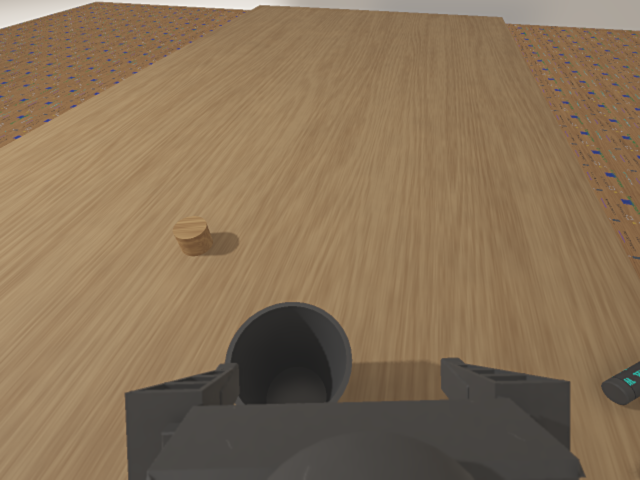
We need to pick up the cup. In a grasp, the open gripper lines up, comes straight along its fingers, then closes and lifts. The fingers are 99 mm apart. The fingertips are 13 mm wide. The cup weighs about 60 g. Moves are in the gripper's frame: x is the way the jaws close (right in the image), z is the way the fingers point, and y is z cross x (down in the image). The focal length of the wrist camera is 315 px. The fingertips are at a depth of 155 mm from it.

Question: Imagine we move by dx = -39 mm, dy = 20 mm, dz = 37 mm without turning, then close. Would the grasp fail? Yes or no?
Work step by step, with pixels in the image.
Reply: Open fingertips: (190, 384) and (353, 380)
Their height above the table: 73 mm
Way in: clear.
The fingers overlap it by 19 mm from their tips.
Width at the pads: 73 mm
Once gripped, the pads press on it about 20° from head-on.
Weight: about 60 g
Center of mass: (293, 381)
The pads can hold that.
Answer: No
